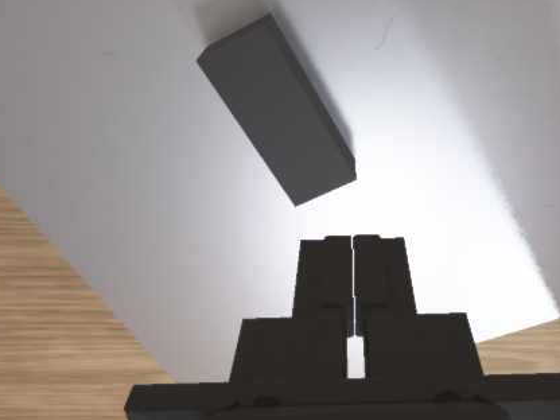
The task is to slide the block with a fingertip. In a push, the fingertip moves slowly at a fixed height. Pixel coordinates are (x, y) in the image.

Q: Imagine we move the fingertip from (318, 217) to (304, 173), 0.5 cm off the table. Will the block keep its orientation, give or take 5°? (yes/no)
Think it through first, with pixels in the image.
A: In the image, it goes mostly up.
The center of mass is at (283, 115). Projected to the push's height, it's at (284, 110).
The push's line passes through the center of mass.
Pushing up, through the center of mass, slides it with almost no turn.
Answer: yes
